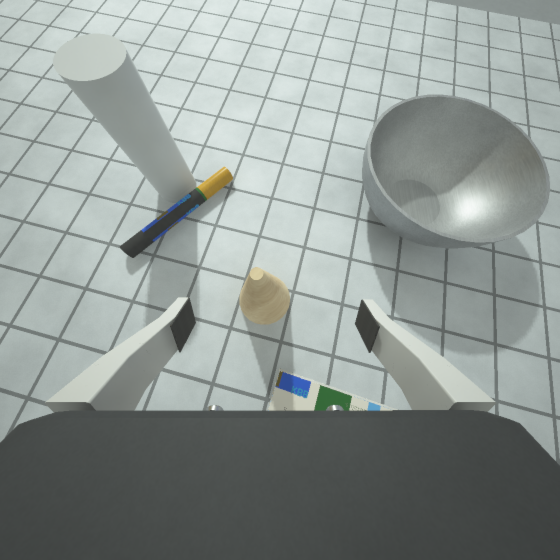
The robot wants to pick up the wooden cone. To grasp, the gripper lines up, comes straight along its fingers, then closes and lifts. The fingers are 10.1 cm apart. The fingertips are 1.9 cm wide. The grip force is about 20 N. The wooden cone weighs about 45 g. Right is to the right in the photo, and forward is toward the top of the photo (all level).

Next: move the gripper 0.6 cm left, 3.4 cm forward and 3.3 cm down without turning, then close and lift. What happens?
It's held firmly, and lifts cleanly.

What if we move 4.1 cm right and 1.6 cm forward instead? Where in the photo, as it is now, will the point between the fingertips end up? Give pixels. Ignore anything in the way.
[340, 286]

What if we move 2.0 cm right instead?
[308, 311]
